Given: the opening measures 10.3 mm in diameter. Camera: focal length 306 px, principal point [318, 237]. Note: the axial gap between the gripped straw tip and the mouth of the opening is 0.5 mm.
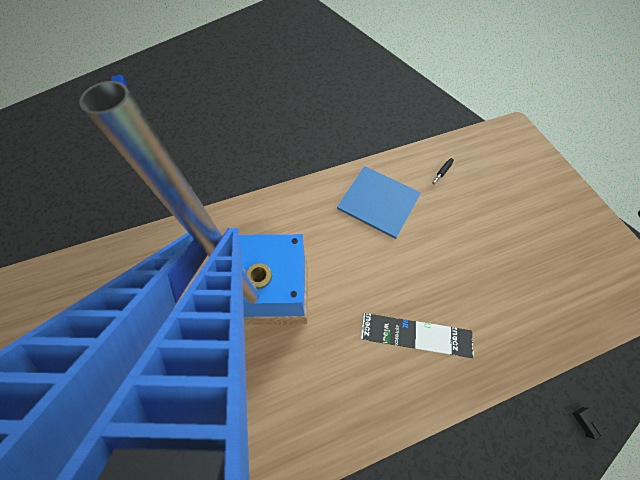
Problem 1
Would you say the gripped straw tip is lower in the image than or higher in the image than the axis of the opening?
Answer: lower
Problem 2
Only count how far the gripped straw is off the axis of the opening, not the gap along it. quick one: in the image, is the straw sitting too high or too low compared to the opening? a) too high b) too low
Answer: b
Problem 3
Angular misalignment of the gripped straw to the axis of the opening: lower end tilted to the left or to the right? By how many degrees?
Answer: 1° right
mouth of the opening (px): [258, 274]
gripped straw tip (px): [252, 295]
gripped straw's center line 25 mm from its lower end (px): [243, 283]
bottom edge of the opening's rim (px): [257, 282]
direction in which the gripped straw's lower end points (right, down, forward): [0.00, 0.44, 0.90]
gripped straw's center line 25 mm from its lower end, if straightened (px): [243, 284]
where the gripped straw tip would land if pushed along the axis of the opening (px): [252, 296]
